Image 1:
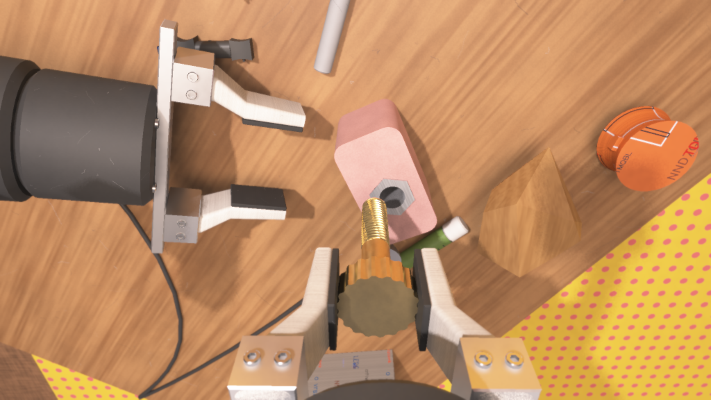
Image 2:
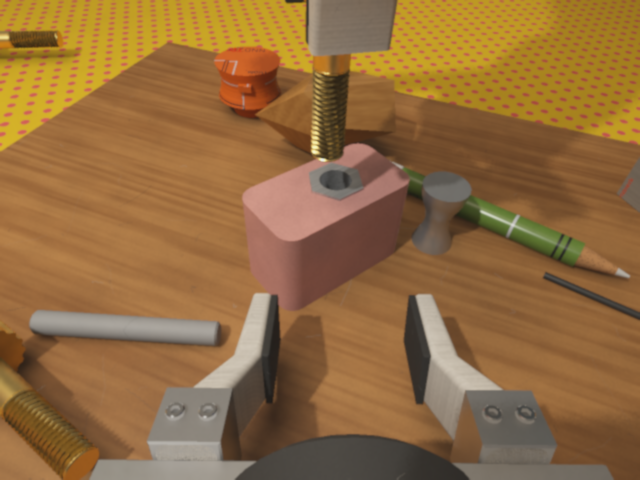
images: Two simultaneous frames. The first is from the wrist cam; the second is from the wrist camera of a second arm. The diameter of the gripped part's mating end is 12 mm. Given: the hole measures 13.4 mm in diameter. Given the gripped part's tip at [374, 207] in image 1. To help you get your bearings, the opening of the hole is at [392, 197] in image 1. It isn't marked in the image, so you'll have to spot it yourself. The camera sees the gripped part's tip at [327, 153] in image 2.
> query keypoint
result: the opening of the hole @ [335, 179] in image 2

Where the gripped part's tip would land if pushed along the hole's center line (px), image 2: [325, 197]
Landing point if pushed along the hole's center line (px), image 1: [373, 185]
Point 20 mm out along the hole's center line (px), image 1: [394, 218]
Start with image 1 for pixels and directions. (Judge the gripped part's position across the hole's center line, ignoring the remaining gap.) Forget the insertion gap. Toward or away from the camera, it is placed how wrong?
Too much toward the camera
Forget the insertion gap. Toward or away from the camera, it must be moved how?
Away from the camera
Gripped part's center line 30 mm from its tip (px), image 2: [331, 74]
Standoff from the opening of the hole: 21 mm
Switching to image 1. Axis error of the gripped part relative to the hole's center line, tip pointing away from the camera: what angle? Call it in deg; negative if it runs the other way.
0.3
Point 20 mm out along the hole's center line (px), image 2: [338, 138]
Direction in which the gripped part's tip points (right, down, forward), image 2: [-0.03, 0.69, 0.72]
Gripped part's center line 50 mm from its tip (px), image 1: [376, 277]
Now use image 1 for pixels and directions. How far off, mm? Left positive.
9 mm
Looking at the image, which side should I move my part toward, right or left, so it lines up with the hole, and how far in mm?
Right, 9 mm
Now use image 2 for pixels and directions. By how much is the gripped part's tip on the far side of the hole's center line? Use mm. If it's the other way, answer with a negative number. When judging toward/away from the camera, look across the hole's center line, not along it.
-12
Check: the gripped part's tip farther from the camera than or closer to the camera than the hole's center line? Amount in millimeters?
Closer, 12 mm
